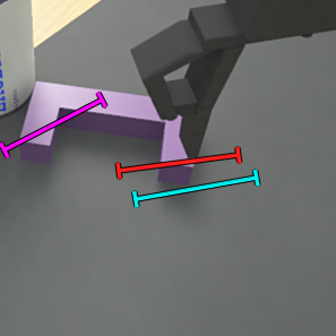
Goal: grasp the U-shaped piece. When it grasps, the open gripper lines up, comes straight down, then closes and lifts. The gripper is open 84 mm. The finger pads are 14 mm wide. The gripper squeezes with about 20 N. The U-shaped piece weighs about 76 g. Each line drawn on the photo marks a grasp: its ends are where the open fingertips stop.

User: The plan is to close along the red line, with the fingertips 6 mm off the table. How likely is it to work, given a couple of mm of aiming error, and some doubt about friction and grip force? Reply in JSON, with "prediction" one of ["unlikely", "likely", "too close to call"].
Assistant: {"prediction": "likely"}
